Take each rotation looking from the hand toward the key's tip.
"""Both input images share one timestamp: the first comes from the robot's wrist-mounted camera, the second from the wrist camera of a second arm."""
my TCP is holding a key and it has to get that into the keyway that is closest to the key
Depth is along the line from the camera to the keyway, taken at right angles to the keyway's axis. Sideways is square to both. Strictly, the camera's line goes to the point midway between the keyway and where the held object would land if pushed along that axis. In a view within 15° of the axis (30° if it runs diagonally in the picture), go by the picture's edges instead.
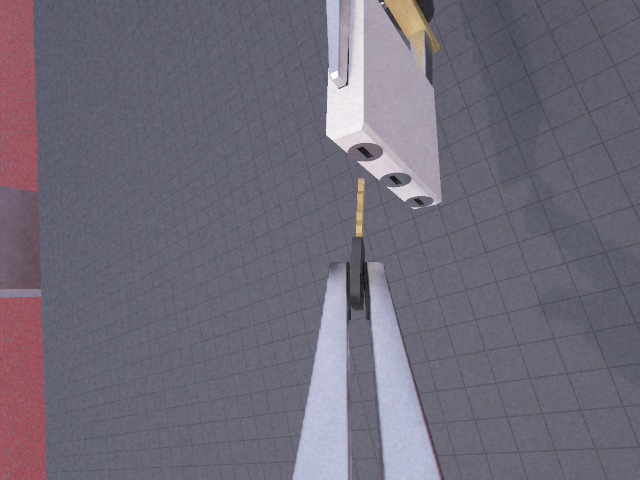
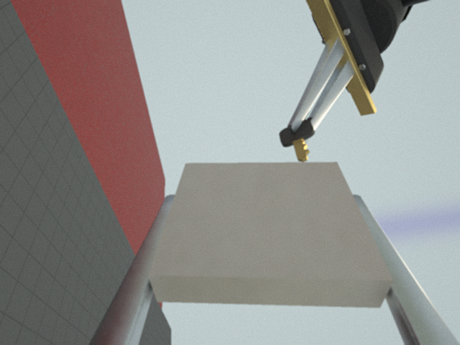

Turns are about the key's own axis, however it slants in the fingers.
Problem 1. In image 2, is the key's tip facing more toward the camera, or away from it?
toward
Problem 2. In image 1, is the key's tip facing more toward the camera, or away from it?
away
